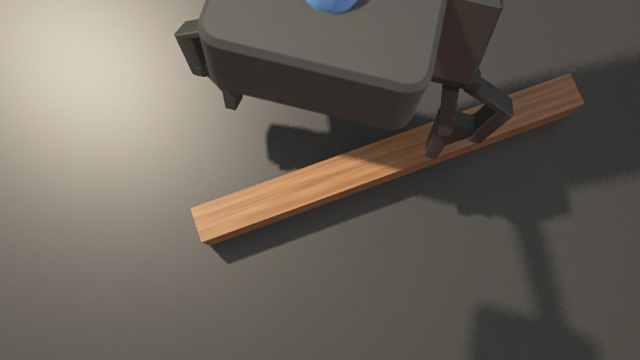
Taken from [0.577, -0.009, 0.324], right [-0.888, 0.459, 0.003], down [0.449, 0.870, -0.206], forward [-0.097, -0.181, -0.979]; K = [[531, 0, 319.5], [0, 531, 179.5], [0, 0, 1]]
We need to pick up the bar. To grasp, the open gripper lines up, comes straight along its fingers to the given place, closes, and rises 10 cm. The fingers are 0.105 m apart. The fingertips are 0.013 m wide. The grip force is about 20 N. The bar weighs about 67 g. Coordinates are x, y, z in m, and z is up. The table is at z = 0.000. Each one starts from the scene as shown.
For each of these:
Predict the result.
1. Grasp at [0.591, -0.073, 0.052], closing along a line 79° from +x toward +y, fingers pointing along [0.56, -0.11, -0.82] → The fingers miss it, and close on air.
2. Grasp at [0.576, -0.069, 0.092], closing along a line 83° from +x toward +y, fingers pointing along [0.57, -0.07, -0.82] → The fingers miss it, and close on air.
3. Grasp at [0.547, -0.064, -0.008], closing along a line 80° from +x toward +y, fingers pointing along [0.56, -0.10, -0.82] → A finger hits the table on the way in.
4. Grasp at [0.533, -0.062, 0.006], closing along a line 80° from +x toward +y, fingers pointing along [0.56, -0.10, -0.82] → It's held firmly, and lifts cleanly.
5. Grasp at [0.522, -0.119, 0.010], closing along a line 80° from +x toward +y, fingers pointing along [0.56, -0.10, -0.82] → A finger hits the bar on the way in.
